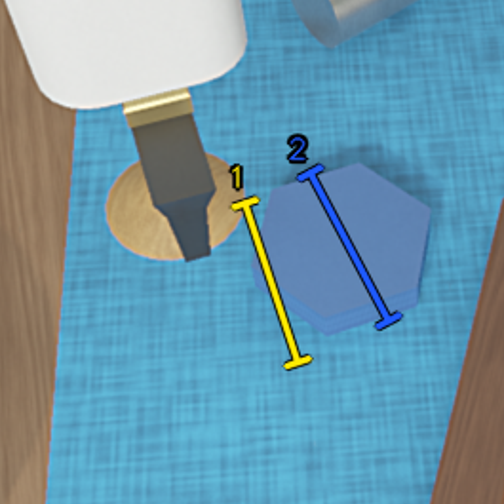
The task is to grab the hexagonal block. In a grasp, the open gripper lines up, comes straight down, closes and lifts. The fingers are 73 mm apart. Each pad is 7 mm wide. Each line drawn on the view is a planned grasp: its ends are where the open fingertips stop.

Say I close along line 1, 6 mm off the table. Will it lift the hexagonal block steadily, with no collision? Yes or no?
No
